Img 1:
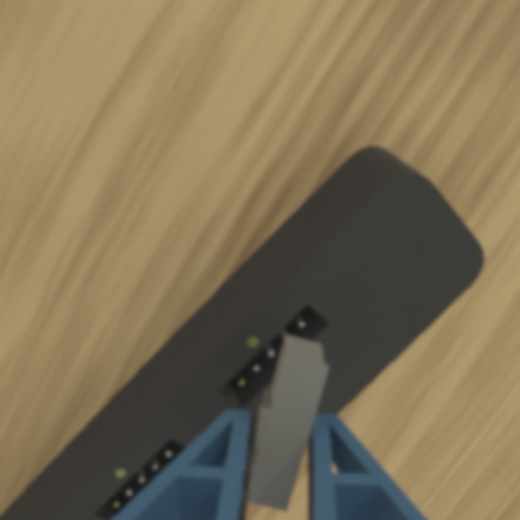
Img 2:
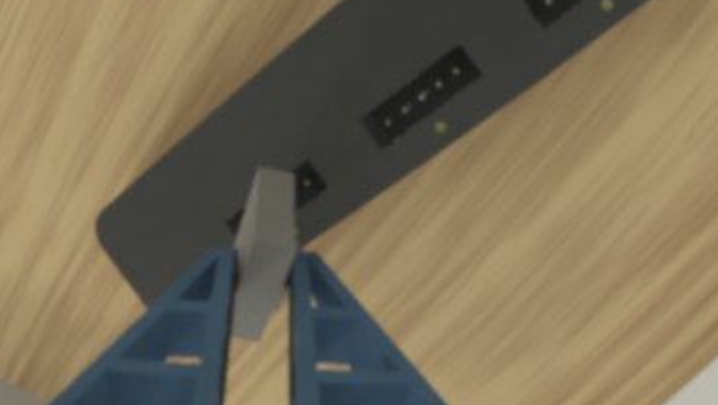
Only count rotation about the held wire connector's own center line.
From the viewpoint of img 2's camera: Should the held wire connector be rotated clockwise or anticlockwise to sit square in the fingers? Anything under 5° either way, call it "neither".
Anticlockwise
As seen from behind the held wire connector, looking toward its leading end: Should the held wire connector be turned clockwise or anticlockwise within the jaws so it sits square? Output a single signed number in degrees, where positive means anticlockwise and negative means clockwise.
12
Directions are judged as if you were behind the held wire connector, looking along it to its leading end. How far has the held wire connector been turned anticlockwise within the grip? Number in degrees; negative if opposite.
-12
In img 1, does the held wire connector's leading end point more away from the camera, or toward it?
Away
